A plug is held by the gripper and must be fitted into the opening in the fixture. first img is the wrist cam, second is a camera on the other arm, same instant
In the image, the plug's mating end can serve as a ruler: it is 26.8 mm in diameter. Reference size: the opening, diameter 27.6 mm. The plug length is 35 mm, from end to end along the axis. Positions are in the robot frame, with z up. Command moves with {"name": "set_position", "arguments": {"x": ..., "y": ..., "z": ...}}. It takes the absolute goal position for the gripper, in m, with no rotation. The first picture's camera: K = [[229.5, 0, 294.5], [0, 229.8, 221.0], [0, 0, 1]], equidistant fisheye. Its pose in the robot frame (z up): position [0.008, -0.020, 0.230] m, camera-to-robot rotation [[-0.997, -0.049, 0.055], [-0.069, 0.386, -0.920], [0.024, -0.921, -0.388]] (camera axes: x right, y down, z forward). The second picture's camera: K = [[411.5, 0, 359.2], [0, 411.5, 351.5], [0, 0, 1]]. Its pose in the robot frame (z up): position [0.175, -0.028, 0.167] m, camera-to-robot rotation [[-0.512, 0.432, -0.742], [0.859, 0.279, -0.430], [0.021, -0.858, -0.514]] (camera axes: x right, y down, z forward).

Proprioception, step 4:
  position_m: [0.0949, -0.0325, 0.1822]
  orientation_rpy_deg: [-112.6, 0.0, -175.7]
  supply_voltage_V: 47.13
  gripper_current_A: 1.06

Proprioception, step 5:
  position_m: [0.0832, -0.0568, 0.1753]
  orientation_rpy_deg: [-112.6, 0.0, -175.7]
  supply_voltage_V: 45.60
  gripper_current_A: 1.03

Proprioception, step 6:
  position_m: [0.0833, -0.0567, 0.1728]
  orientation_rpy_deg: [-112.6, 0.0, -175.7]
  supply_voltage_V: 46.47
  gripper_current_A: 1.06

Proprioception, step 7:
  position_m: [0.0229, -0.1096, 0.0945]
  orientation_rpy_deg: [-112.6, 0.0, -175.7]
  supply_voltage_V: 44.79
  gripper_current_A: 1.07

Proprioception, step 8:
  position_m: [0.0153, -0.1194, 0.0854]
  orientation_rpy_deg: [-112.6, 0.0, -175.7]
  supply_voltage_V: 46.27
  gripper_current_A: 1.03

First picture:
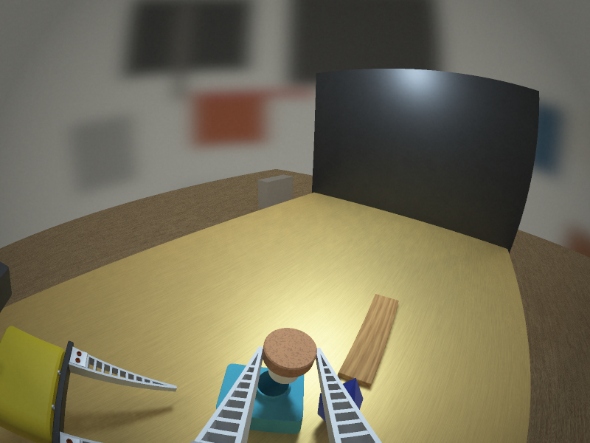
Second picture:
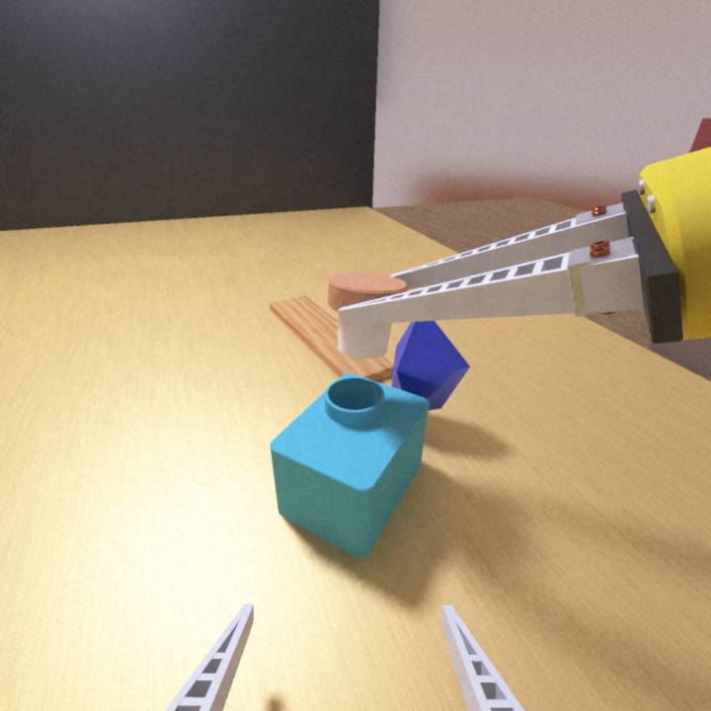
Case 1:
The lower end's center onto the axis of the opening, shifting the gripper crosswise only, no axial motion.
{"name": "set_position", "arguments": {"x": 0.0247, "y": -0.1180, "z": 0.0854}}
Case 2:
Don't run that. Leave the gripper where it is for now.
{"name": "set_position", "arguments": {"x": 0.0153, "y": -0.1194, "z": 0.0854}}
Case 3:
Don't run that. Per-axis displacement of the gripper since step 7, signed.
[-0.0076, -0.0098, -0.0091]
